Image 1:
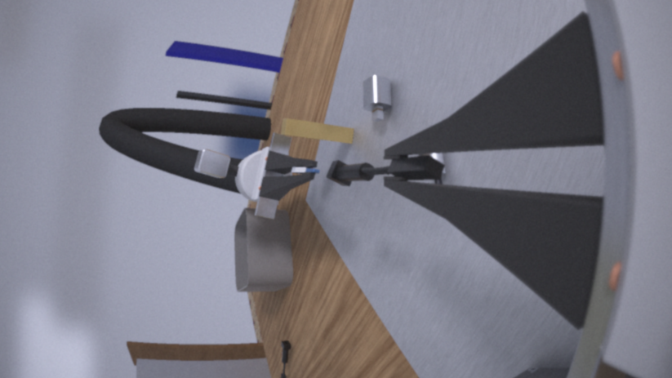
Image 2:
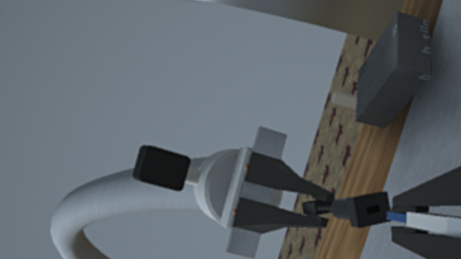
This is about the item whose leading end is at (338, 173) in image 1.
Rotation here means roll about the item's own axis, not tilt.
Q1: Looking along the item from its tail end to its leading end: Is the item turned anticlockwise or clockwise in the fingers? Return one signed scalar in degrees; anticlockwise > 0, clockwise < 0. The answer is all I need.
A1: -25
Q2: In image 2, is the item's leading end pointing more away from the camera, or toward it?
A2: Toward
